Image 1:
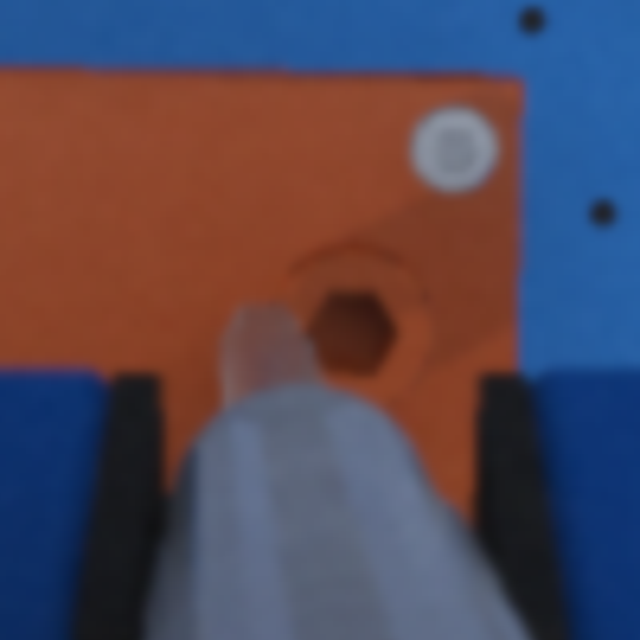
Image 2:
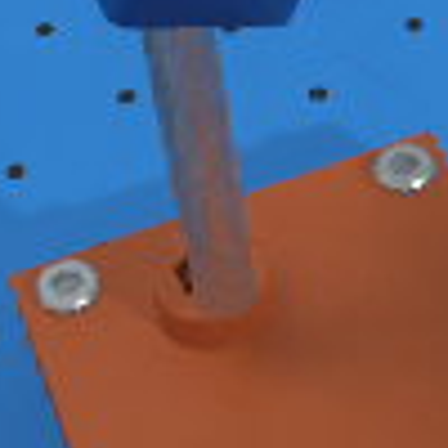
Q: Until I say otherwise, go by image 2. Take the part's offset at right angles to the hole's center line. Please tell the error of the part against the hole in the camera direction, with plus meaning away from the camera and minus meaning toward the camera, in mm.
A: -6 mm
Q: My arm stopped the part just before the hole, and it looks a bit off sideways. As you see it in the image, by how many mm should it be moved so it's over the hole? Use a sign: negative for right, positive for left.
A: +1 mm
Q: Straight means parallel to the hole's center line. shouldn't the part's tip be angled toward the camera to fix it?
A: no
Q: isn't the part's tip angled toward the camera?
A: yes
